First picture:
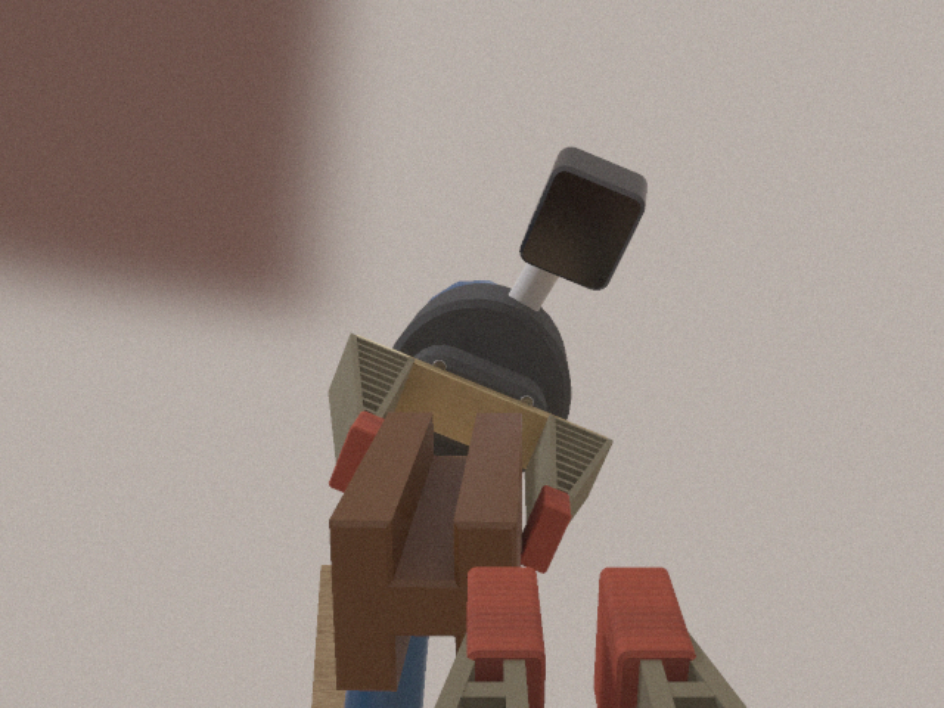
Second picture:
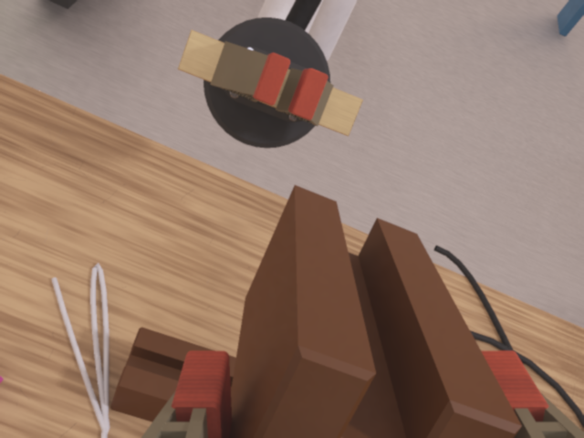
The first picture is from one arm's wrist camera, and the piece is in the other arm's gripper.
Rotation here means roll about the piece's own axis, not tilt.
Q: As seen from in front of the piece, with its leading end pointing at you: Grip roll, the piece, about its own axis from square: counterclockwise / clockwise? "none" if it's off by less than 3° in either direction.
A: counterclockwise

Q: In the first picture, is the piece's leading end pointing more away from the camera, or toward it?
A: toward

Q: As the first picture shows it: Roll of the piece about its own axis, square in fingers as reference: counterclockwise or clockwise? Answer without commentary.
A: counterclockwise

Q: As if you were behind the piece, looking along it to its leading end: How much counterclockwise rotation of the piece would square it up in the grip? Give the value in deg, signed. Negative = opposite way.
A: 22.7

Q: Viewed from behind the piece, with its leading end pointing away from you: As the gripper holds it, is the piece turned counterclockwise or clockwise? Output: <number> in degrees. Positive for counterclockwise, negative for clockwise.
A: -22.7
